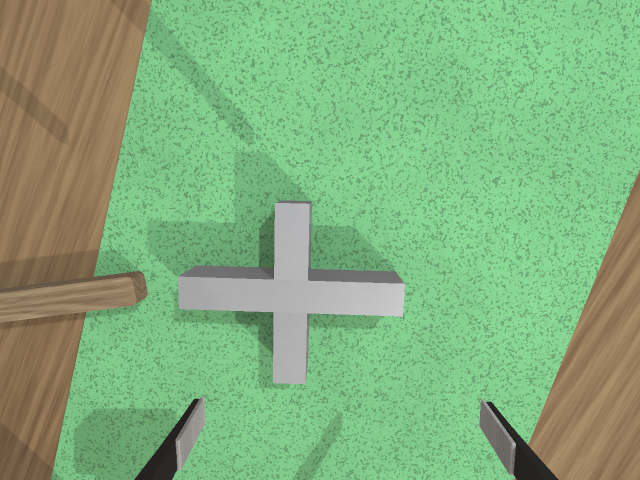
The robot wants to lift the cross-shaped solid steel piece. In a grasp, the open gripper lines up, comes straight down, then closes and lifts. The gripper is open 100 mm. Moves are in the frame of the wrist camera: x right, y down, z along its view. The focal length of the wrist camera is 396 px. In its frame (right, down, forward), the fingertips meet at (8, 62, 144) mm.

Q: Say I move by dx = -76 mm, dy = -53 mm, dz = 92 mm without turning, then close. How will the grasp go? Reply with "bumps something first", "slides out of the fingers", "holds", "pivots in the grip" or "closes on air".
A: bumps something first

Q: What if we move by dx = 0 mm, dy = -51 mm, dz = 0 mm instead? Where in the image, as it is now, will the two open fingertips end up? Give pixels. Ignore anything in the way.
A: (205, 271) and (479, 272)

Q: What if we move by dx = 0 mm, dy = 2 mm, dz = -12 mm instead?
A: (194, 429) and (494, 433)
